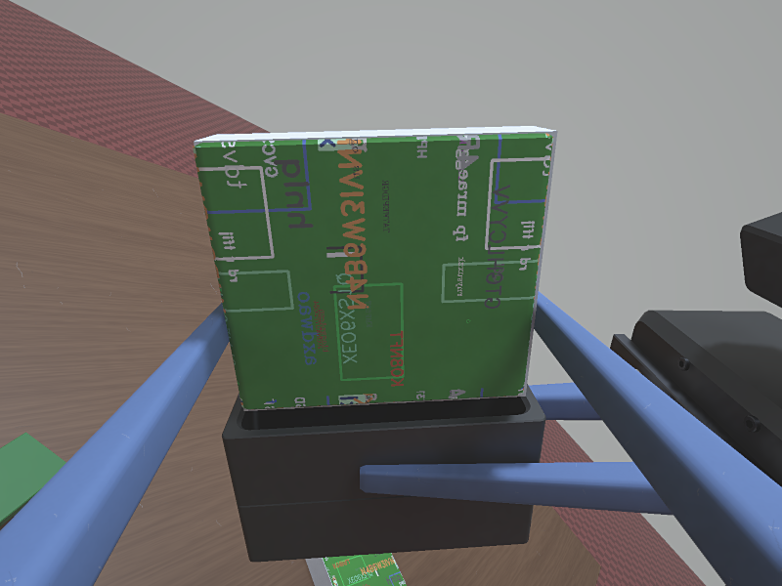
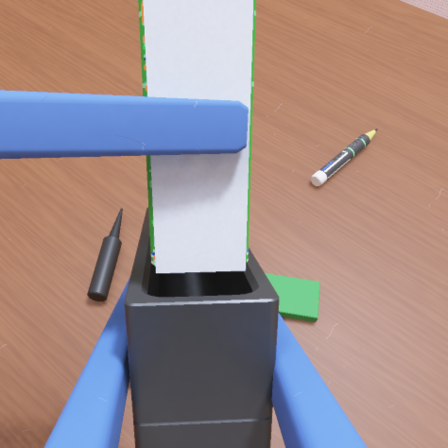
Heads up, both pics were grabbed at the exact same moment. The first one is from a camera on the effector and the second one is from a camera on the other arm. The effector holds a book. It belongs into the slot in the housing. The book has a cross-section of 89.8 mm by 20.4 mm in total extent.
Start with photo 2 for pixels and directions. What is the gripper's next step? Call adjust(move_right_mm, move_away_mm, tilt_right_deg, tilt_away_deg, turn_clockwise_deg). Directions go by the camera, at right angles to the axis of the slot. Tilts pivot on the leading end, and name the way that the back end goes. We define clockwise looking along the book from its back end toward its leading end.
adjust(0.0, 0.0, 0, 0, 0)

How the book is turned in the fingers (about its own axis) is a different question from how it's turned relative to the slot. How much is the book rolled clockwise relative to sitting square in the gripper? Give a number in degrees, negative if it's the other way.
0
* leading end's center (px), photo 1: (383, 386)
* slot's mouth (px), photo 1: (384, 397)
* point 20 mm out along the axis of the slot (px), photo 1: (382, 346)
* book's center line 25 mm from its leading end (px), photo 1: (381, 319)
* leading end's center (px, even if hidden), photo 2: (190, 222)
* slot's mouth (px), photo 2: (190, 236)
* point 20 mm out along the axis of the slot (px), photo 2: (189, 169)
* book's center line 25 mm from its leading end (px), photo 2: (189, 134)
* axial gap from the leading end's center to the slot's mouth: 4.5 mm
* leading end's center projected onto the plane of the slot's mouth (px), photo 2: (190, 236)
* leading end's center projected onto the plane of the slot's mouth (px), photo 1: (384, 397)
